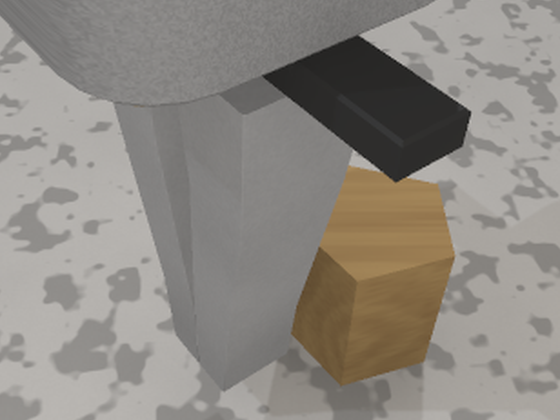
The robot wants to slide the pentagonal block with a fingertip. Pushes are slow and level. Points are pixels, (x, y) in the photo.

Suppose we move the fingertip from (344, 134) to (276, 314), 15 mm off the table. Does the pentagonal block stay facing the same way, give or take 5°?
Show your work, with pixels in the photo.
In the photo, it goes mostly down.
The center of mass is at (366, 276). Projected to the push's height, it's at (364, 288).
The push's line passes left of the center of mass.
Pushing down, left of the center of mass, turns it counterclockwise.
Answer: No
